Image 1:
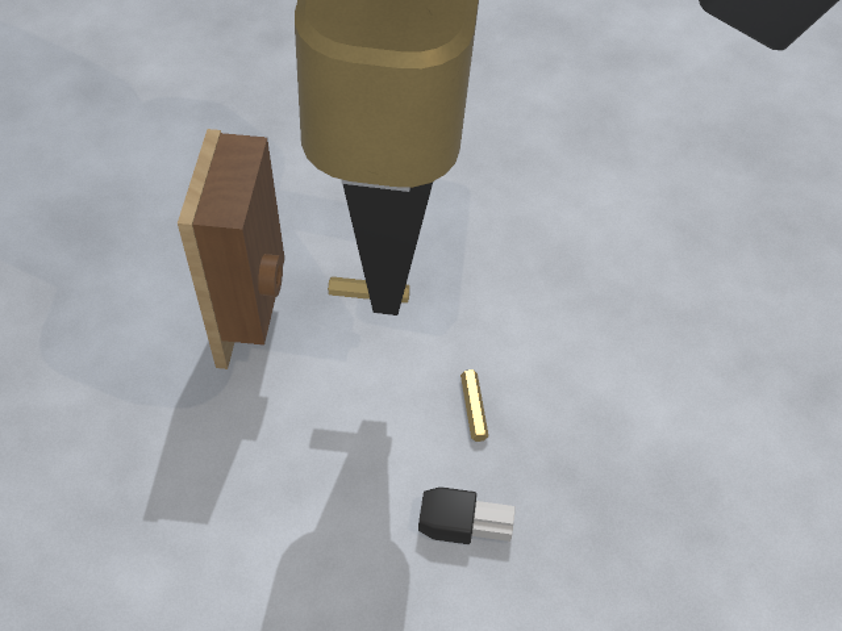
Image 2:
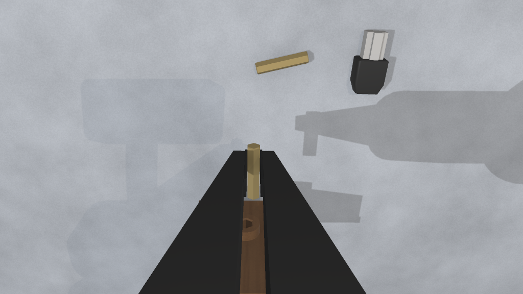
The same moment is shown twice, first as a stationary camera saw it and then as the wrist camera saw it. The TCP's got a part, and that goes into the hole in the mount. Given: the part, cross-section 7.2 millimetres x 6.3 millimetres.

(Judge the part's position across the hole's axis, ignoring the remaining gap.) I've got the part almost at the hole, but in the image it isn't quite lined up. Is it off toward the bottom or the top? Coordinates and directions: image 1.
bottom
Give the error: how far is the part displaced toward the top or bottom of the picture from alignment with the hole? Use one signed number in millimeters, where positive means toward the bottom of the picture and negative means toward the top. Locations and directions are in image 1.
+1.7 mm
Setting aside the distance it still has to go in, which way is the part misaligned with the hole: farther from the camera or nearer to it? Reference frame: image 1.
Nearer
